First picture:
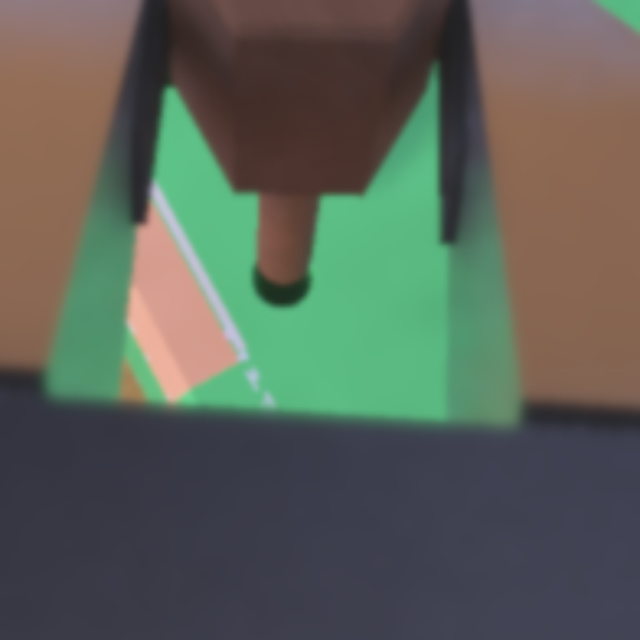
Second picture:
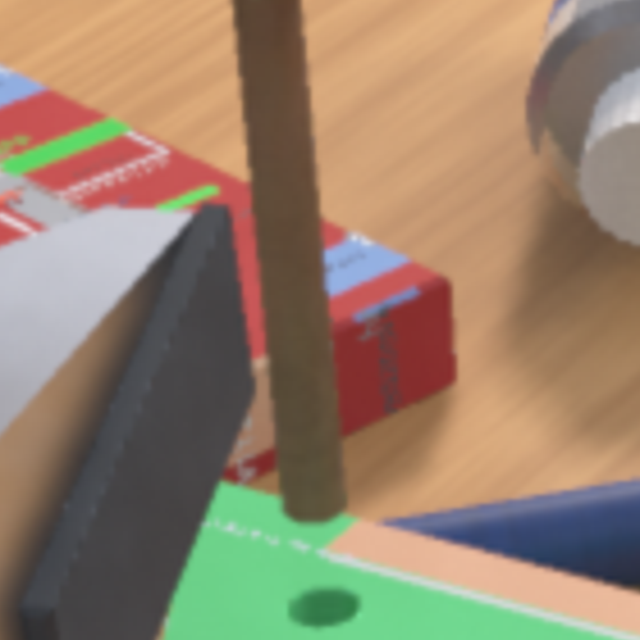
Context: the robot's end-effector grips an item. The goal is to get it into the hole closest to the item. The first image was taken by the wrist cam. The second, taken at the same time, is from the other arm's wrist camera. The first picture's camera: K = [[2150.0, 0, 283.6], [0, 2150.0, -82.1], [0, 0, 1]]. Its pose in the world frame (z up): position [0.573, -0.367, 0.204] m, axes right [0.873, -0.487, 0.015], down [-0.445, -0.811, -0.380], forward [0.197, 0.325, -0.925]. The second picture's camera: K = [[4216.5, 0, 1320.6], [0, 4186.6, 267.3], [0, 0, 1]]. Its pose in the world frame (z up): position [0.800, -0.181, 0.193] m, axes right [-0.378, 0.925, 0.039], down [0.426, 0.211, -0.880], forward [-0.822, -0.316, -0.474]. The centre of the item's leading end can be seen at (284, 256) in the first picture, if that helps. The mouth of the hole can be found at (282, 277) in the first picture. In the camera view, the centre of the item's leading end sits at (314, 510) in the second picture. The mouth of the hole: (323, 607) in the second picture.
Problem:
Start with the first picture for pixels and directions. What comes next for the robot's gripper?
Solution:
It's lined up and straight, so push it straight in.
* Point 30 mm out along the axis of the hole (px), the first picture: (289, 179)
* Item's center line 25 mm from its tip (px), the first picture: (292, 169)
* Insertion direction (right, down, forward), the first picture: [-0.02, 0.38, 0.92]
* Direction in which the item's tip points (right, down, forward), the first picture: [-0.02, 0.38, 0.92]
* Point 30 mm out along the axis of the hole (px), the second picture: (291, 230)
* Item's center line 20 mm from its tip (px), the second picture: (291, 257)
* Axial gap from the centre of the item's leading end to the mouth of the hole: 7.9 mm
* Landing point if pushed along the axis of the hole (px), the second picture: (323, 606)
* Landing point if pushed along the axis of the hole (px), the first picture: (282, 279)
